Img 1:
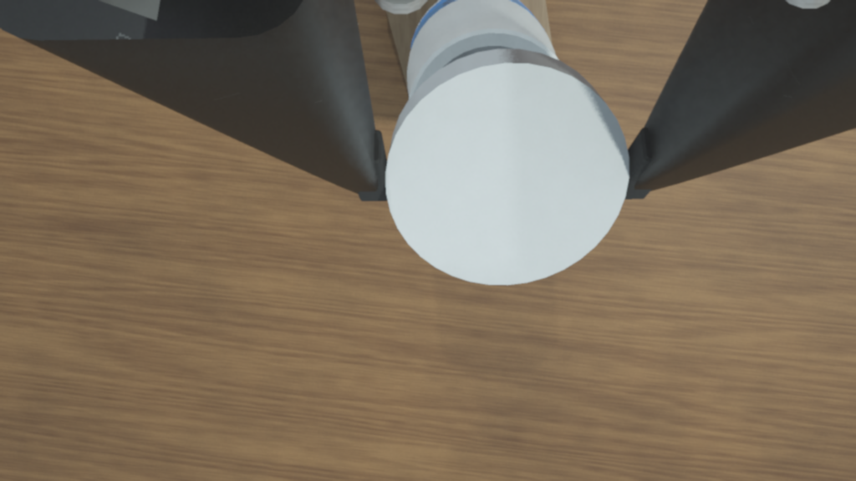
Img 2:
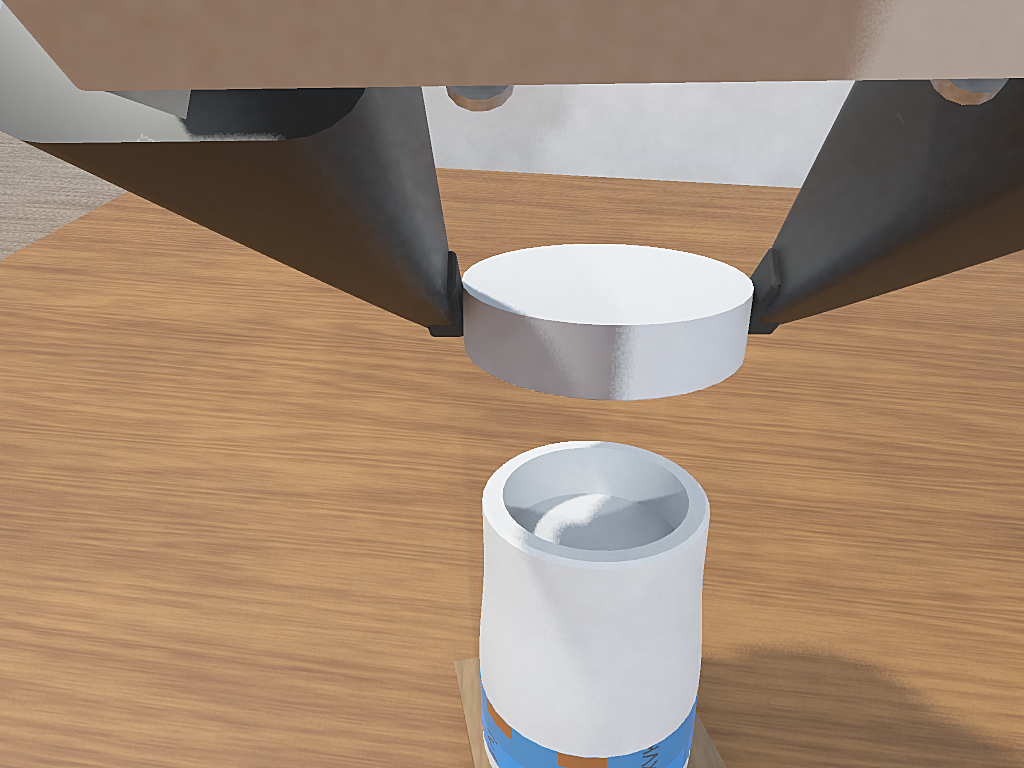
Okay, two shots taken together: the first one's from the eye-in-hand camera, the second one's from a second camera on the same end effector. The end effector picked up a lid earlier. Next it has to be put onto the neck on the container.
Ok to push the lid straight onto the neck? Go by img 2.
Yes. It's lined up and straight, so slide it straight on.
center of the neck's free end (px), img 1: (490, 115)
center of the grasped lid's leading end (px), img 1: (501, 162)
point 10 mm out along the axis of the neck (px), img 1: (493, 128)
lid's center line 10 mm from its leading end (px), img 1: (505, 180)
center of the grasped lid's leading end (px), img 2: (601, 342)
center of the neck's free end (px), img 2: (594, 493)
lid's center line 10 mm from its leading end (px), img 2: (604, 289)
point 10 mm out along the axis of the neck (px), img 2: (596, 449)
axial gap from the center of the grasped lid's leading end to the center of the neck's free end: 32.4 mm
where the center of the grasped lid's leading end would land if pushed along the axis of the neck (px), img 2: (595, 493)
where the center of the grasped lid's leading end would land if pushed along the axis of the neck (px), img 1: (490, 116)
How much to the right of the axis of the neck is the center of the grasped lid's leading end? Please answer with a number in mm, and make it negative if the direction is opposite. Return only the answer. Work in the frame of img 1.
-0.2
